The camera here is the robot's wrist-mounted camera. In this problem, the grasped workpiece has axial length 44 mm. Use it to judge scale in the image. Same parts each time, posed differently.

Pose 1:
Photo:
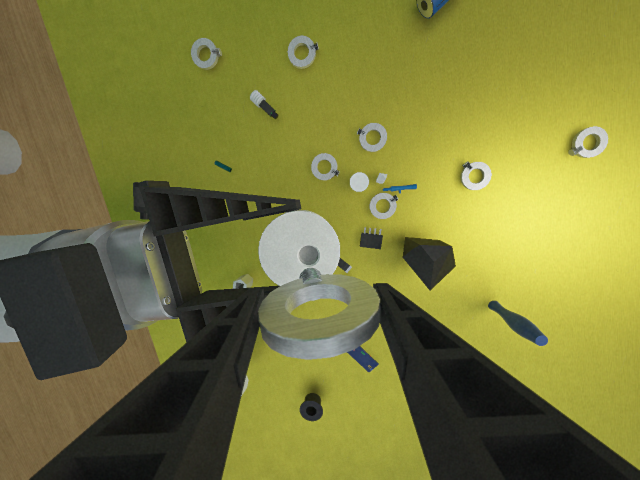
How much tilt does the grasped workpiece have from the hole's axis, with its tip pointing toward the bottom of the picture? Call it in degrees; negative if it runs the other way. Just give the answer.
-6.0
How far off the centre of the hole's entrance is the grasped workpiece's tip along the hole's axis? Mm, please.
Unclear when looking along the axis: about 17 to 31 mm. A side view would settle it.

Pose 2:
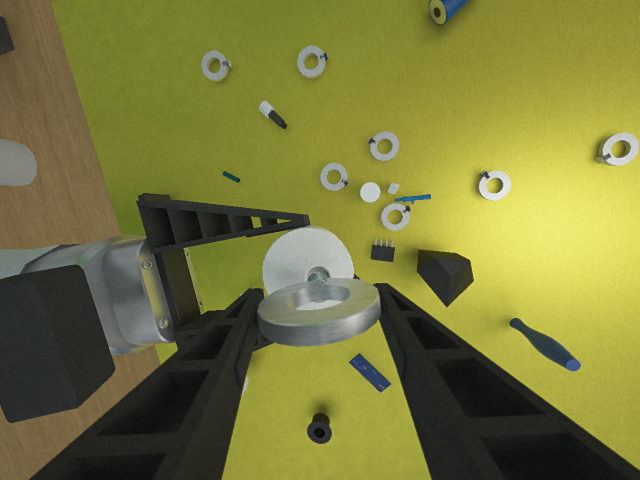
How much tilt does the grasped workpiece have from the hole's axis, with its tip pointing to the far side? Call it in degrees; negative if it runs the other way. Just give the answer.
0.0
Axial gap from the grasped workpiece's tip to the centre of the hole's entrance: 7.5 mm

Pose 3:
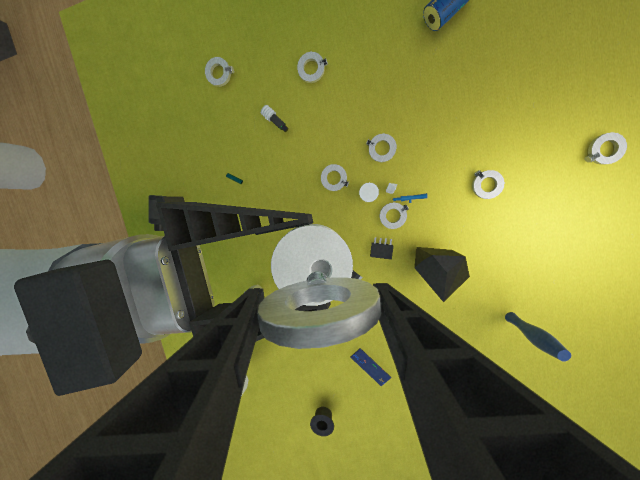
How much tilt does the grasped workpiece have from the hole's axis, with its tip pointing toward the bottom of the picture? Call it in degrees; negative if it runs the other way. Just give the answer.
-1.1
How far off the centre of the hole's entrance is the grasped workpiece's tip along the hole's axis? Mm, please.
Unclear when looking along the axis: about 15 to 29 mm. A side view would settle it.

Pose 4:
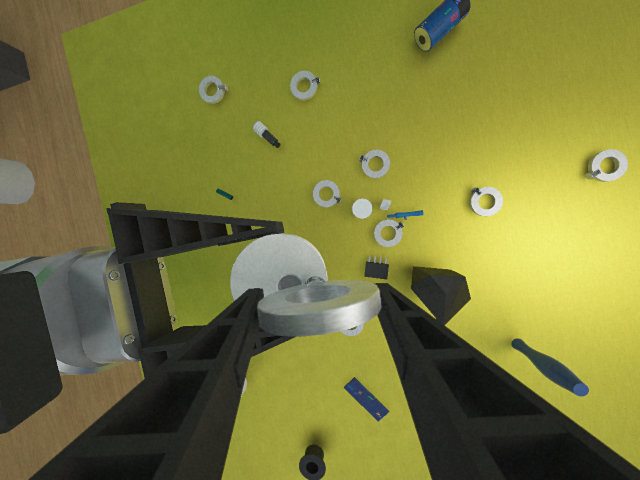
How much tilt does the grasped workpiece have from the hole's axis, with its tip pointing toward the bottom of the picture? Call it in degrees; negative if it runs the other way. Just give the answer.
1.7
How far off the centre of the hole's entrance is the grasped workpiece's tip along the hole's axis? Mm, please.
Unclear when looking along the axis: about 0 to 7 mm. A side view would settle it.
